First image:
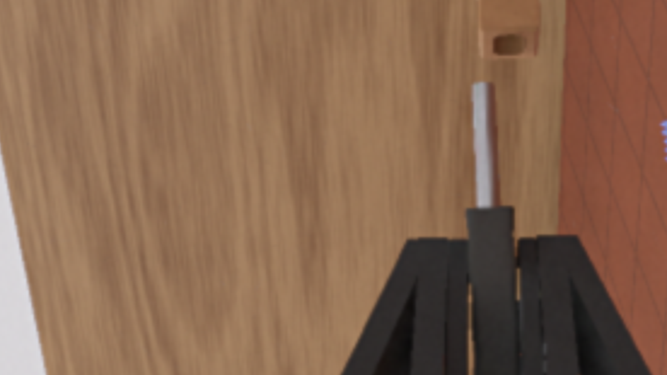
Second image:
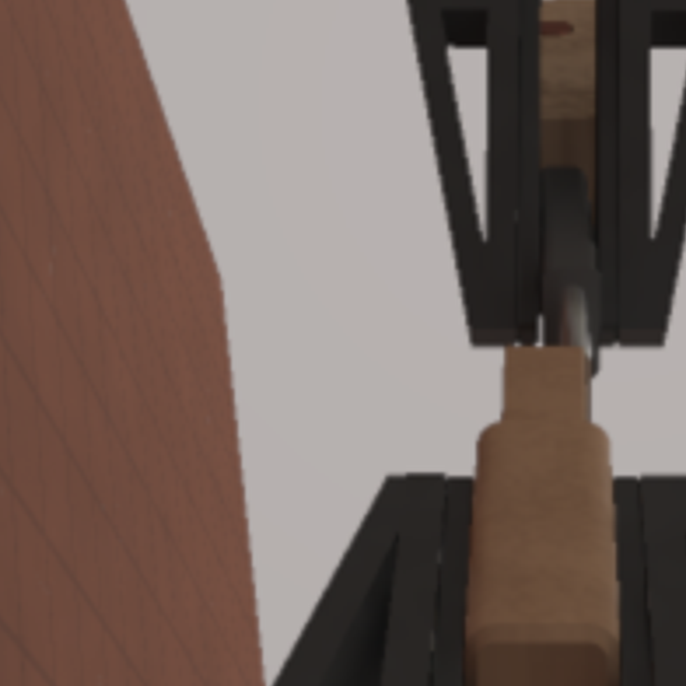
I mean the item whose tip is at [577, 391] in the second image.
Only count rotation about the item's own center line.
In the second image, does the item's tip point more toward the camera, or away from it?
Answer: toward

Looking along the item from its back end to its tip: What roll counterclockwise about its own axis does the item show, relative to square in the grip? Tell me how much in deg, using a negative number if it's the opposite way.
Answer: -1
